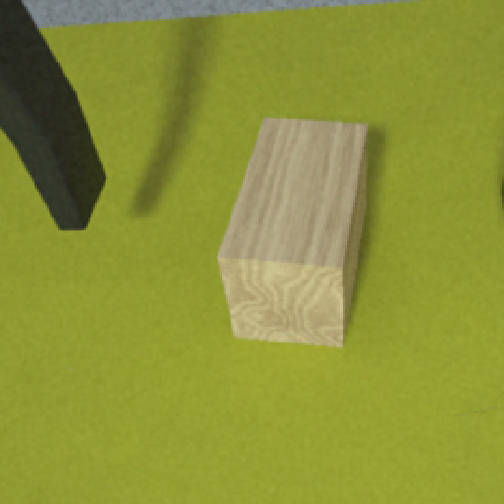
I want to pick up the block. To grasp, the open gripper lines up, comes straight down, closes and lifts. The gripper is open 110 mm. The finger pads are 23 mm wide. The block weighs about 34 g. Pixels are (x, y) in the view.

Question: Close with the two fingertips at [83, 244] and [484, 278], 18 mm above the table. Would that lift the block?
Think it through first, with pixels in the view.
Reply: Way in: clear.
The fingers overlap it by 14 mm from their tips.
Width at the pads: 30 mm
Once gripped, the pads press on it head-on.
Weight: about 34 g
Center of mass: [302, 228], 15 mm horizontally from the middle of where it's gripped
The pads can hold that.
Answer: Yes
